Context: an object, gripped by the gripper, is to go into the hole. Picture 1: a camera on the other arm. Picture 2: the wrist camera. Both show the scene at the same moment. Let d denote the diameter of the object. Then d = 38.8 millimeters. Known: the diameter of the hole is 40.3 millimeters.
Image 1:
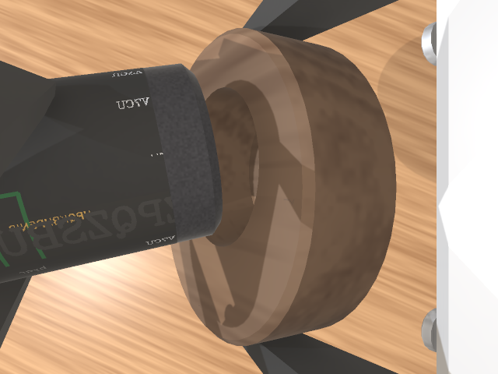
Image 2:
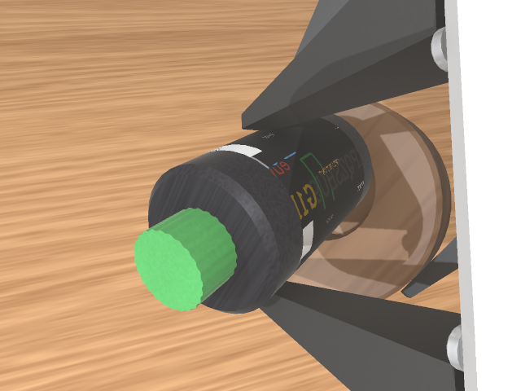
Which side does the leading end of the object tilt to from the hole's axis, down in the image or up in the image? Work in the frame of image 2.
up

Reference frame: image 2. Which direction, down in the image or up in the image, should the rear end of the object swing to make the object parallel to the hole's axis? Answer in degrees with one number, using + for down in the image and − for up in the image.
-19

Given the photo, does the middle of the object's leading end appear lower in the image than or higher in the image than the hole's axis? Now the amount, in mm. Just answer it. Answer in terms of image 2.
8.3 mm higher

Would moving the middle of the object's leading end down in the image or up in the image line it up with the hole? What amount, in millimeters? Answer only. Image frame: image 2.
8.3 mm down

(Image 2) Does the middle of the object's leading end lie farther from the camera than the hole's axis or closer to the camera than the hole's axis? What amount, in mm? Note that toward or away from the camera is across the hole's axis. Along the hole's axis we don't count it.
2.0 mm closer

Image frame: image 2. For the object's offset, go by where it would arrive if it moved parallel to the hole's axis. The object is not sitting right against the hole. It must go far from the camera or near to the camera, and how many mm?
Far from the camera, by 2.0 mm.
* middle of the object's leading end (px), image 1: (202, 150)
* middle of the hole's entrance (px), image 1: (217, 167)
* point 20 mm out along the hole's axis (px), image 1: (139, 165)
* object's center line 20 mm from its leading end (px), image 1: (112, 165)
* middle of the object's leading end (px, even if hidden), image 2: (320, 163)
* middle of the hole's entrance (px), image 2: (322, 186)
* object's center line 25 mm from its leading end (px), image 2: (286, 187)
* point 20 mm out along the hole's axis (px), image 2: (298, 187)
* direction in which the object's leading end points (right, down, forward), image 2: [0.52, -0.35, 0.78]
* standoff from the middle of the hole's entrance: 7.6 mm
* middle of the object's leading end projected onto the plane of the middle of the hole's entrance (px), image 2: (328, 164)
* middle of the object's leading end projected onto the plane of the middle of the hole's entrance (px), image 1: (232, 151)

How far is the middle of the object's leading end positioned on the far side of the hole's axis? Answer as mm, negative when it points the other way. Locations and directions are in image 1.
-7.5

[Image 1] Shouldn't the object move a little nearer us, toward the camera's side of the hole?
No

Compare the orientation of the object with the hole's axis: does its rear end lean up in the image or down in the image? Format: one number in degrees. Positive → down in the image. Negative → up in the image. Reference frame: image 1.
+12

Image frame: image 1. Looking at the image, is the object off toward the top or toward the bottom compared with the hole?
It's off toward the top of the image.

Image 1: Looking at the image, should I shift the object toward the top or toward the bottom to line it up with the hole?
Shift it toward the bottom of the image.
